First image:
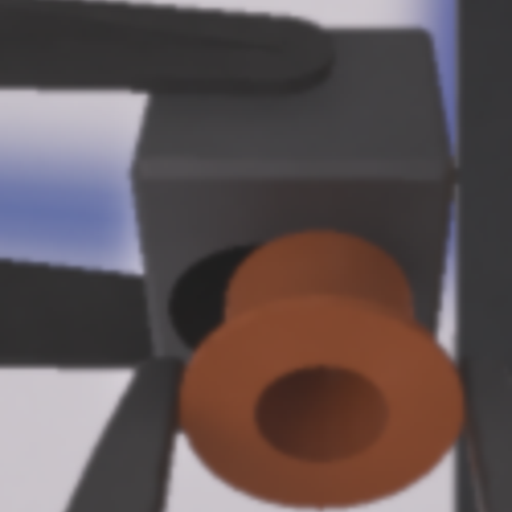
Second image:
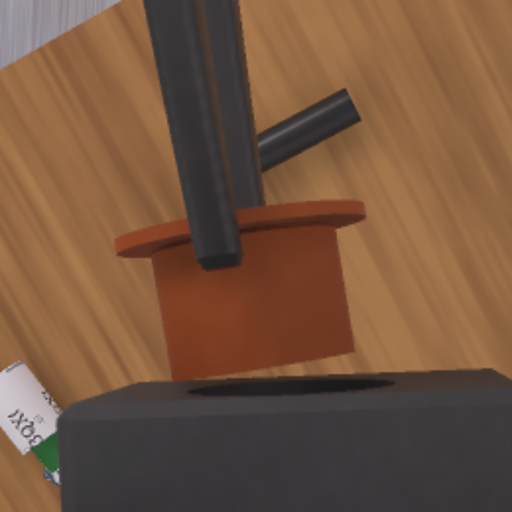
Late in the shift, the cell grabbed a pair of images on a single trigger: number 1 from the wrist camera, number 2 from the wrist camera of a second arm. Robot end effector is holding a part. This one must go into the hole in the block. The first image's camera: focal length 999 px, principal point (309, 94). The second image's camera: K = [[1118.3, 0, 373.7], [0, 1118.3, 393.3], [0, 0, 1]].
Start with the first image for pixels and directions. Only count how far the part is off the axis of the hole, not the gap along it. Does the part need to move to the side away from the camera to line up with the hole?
Yes
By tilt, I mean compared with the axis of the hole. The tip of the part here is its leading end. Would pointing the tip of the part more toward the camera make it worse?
No
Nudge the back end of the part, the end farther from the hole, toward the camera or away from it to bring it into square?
Away from it
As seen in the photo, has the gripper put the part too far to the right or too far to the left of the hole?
It has put it too far to the right.
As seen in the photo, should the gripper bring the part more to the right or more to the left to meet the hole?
It should bring it more to the left.
